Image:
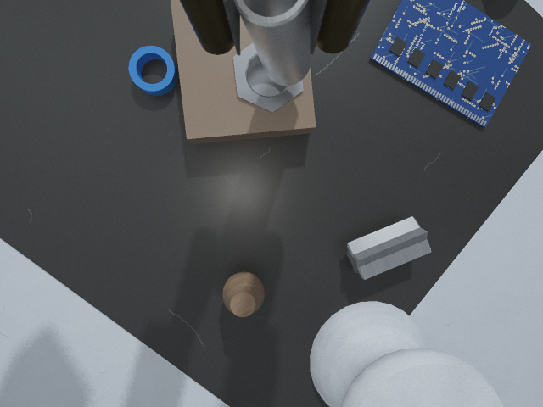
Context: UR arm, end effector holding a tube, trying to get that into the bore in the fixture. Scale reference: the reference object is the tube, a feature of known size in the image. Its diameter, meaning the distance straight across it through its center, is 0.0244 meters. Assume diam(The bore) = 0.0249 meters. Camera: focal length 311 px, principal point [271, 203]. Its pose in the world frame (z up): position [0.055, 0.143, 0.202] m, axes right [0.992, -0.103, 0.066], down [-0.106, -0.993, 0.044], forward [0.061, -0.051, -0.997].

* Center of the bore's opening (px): [268, 73]
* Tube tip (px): [287, 61]
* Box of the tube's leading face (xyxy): [263, 36, 311, 85]
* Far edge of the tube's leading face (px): [292, 36]
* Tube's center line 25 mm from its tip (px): [283, 41]
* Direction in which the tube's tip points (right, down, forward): [0.12, -0.11, 0.99]
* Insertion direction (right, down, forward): [-0.07, -0.04, 1.00]
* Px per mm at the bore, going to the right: 1.8
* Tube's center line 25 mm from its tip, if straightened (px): [294, 37]
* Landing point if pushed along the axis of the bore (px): [283, 73]

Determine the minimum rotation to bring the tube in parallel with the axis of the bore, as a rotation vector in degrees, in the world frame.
[-3, 11, 0]

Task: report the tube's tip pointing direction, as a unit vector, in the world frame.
[0.19, 0.05, -0.98]

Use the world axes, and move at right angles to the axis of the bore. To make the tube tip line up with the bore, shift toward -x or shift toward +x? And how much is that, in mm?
-x, 8.6 mm

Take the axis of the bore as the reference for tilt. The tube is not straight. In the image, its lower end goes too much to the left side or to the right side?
right

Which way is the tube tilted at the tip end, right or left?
Right

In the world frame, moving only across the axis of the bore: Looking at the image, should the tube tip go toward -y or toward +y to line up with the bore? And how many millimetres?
+y, 0.6 mm

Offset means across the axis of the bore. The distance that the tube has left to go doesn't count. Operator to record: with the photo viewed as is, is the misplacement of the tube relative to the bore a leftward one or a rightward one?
Rightward

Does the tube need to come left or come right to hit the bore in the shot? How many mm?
Left, 8.4 mm

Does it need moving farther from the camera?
No.

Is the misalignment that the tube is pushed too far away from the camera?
Yes

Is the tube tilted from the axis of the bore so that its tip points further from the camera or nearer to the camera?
Further

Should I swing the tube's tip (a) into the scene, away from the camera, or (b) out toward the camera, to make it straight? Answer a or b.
b
